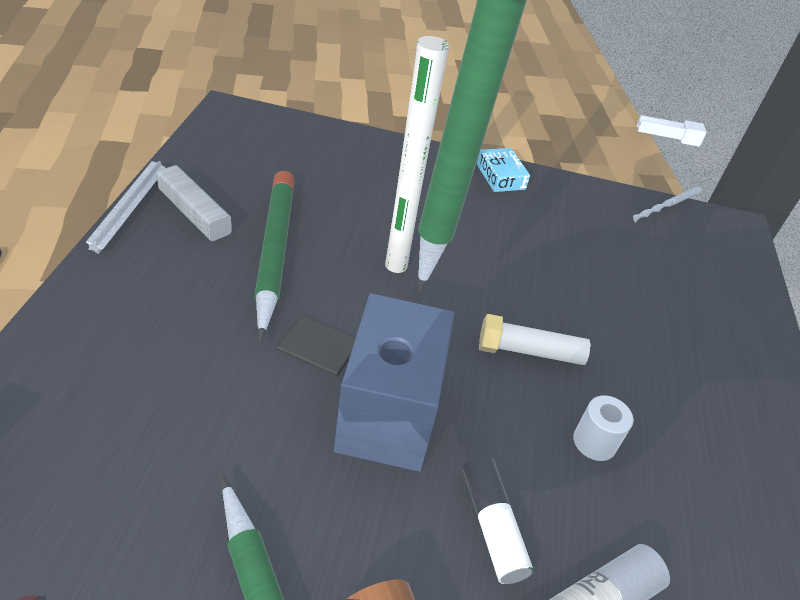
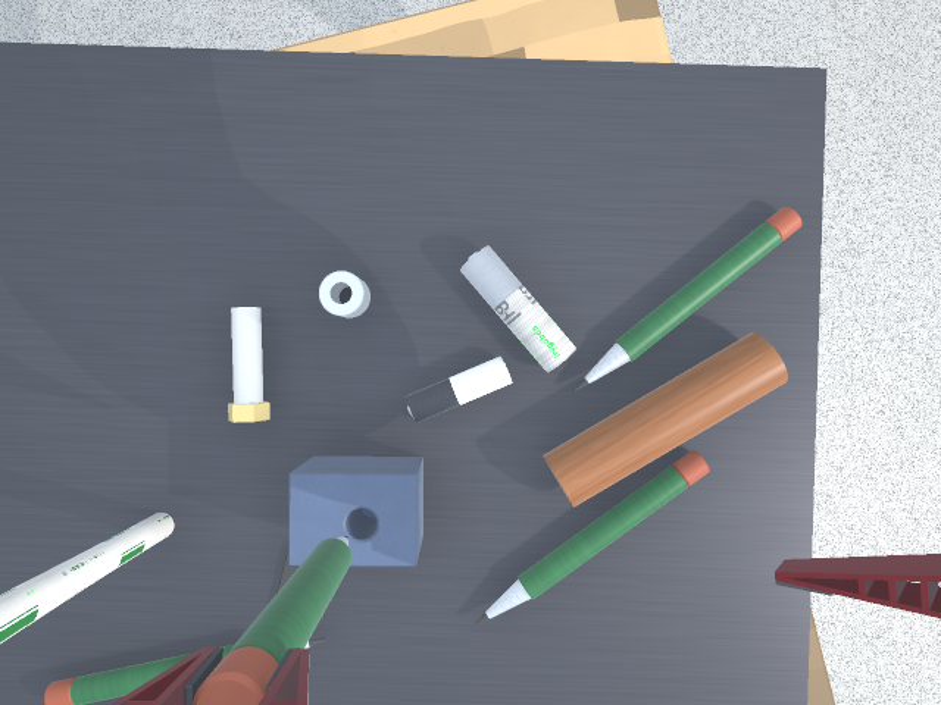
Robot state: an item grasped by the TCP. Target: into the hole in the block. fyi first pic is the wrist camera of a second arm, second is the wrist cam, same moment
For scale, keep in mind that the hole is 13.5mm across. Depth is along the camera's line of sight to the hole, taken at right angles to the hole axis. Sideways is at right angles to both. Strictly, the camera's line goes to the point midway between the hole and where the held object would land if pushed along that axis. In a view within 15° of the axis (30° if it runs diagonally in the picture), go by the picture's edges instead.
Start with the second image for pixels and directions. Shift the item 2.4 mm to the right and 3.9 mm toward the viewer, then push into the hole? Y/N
No. That move goes the wrong way. Tilt the item's rear end 3° away from the viewer, pivoting on its leading end. Shift the item 2.4 mm to the right and 3.9 mm away from the viewer. Then guide it straight in.
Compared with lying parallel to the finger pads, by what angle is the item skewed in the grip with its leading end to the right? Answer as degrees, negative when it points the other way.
-1
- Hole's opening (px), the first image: [395, 350]
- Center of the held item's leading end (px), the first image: [419, 290]
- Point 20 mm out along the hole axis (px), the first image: [402, 318]
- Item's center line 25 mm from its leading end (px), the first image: [433, 242]
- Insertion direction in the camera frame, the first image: [-0.13, 0.71, 0.69]
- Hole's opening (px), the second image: [361, 524]
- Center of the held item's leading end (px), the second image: [346, 537]
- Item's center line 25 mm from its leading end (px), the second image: [334, 554]
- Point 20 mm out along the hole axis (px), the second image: [353, 537]
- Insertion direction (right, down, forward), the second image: [0.00, 0.00, 1.00]
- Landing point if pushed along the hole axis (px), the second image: [361, 513]
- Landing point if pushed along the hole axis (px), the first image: [406, 353]
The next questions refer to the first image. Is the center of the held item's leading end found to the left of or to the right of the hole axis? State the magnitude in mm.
4.6 mm right
